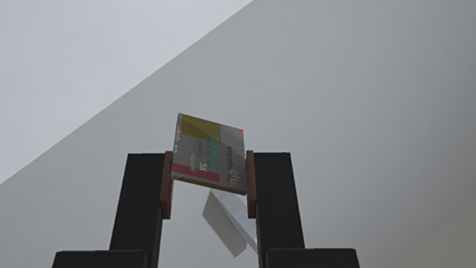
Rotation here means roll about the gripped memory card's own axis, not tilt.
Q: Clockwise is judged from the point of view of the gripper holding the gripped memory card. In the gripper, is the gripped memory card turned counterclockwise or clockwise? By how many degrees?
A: 18.5° clockwise

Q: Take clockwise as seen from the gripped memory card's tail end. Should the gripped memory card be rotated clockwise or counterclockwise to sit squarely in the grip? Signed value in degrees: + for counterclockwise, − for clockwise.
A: 18.5

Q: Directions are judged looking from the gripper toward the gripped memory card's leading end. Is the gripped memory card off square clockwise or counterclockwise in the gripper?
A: Clockwise

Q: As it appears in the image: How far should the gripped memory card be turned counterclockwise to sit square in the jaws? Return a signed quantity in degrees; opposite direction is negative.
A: 18.5
